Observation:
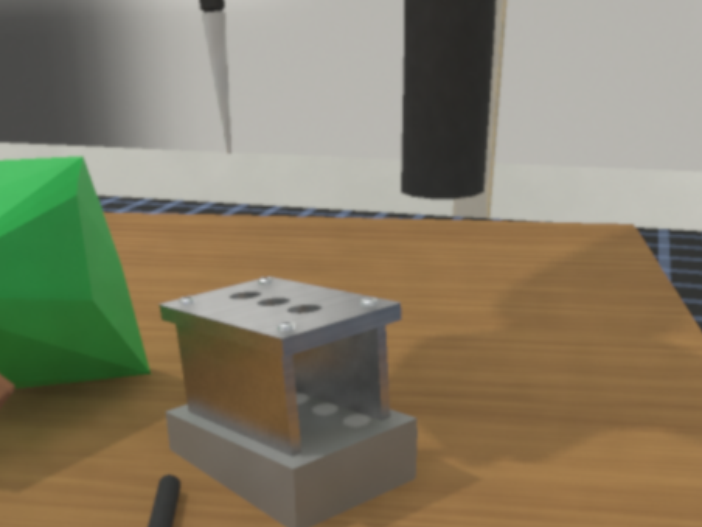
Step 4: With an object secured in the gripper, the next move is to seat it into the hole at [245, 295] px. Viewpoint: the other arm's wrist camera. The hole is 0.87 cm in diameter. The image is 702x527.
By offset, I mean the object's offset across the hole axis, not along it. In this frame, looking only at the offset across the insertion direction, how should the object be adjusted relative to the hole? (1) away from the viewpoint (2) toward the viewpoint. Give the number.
1
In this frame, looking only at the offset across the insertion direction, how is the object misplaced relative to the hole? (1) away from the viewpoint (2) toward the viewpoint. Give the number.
2
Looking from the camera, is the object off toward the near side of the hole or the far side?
Near side
